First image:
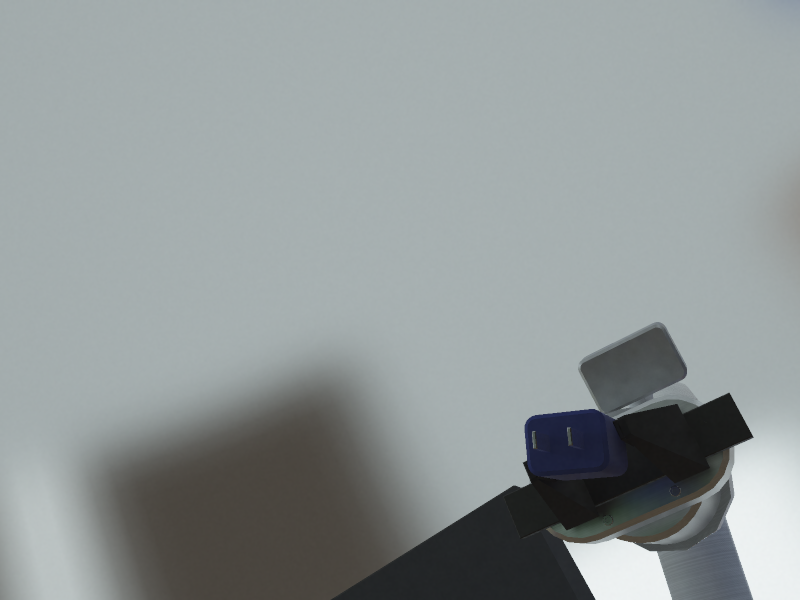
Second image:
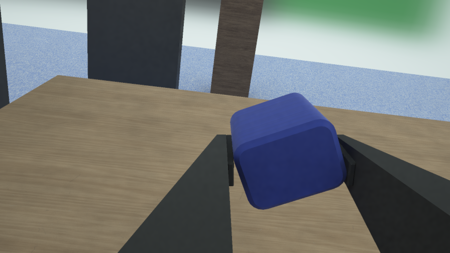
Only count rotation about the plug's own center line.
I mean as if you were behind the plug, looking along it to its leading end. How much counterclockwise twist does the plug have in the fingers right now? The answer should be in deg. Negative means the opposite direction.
19

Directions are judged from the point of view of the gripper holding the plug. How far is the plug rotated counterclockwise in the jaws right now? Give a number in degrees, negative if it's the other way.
19

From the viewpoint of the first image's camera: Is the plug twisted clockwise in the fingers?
yes

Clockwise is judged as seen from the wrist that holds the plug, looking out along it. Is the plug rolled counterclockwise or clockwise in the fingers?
counterclockwise
